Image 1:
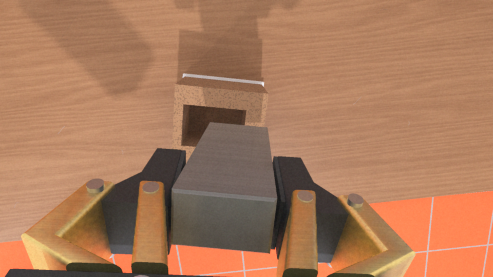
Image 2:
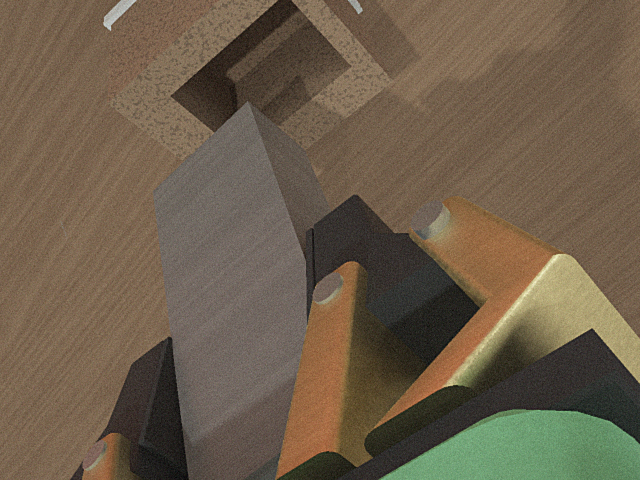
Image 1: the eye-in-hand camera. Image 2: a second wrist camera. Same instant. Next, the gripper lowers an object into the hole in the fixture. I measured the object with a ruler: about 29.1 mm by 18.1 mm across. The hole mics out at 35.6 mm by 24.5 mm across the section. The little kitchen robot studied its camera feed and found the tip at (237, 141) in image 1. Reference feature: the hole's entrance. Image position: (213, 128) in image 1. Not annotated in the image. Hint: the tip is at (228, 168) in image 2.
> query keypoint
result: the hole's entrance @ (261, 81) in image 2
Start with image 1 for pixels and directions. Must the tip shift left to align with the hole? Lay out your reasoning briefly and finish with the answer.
Tip at (237, 141), hole at (213, 128)
Gap along the axis ≈ 20.8 mm
Pushed straight in, it lands at (236, 130)
Its miss has a component of 23.5 px right
Scale that way ≈ 1.74 px/mm
Offset = 23.5 / 1.74 = 13.5 mm
So: Yes

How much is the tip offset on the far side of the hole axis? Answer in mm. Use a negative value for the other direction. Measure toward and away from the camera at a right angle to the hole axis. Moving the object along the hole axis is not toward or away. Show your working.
Image 1: tip at (237, 141), hole at (213, 128)
Image 2: tip at (228, 168), hole at (261, 81)
Let g be the gap along the axis, d the offset away from image 1's camera, and s the offset to the right in image 1
s ≈ 13.5 mm
In image 1 it looks 4.2 mm out along the axis: 0.27 g + 0.95 d - 0.13 s = 4.2
In image 2 it looks 16.3 mm out along the axis: 0.51 g - 0.74 d + 0.44 s = 16.3
Solving: g = 20.8 mm, d = 0.4 mm
So: +0.4
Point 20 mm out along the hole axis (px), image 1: (211, 138)
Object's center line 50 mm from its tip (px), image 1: (229, 181)
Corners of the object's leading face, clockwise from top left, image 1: (211, 123), (265, 128), (262, 158), (210, 153)
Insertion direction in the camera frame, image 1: [-0.05, -0.29, 0.95]
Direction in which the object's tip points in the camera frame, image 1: [0.03, -0.29, 0.96]
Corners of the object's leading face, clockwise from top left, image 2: (158, 188), (247, 104), (298, 148), (212, 225)
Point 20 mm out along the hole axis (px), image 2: (274, 128)
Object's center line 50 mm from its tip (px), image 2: (274, 333)
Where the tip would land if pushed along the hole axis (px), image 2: (220, 116)
